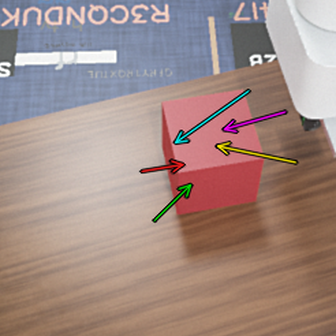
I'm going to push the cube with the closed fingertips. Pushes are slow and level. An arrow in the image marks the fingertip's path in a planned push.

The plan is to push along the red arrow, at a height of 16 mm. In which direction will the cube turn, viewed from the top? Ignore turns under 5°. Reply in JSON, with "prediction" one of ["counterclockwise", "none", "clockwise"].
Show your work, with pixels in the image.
The push goes from (141, 171) to (182, 164).
In the image, it goes mostly right.
The center of mass is at (209, 152). Projected to the push's height, it's at (209, 160).
The push's line passes through the center of mass.
Pushing right, through the center of mass, slides it with almost no turn.
Answer: {"prediction": "none"}
